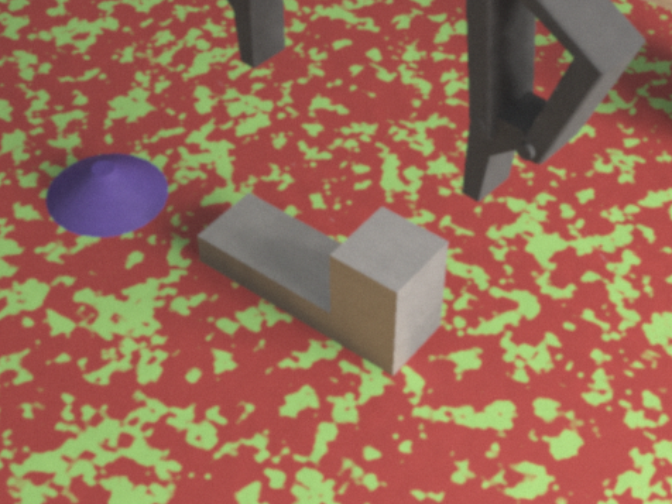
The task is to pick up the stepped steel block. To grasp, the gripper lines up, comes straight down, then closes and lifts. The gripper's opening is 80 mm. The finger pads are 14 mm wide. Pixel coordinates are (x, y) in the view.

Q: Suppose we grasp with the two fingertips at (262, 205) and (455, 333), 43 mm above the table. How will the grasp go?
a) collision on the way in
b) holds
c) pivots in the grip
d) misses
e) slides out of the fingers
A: d
